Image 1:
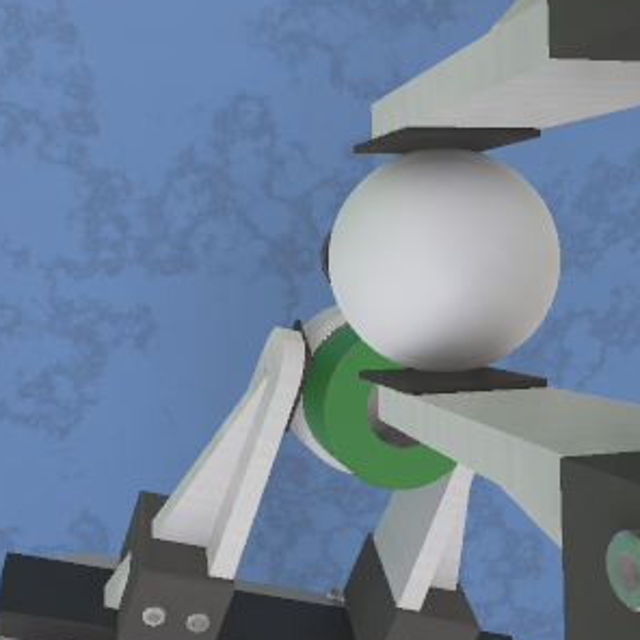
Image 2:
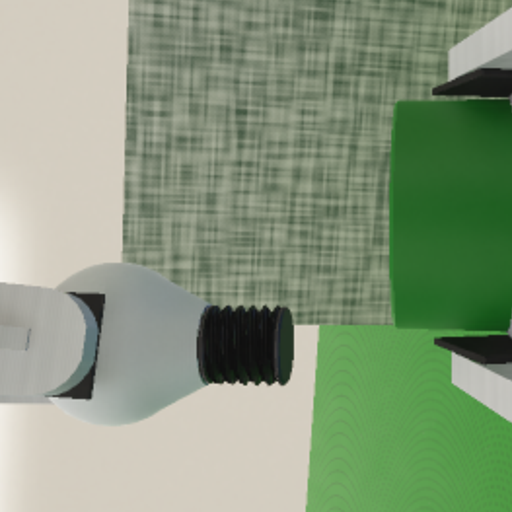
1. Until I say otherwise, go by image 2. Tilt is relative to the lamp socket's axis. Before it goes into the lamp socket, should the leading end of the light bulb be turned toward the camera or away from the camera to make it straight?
away
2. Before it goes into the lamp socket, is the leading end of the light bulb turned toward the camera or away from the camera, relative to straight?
toward
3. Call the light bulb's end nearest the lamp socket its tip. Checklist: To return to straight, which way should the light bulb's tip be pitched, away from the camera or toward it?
The tip should be pitched 2° away from the camera.
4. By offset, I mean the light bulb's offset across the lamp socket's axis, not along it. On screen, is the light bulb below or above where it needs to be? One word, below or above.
below
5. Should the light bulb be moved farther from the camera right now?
No
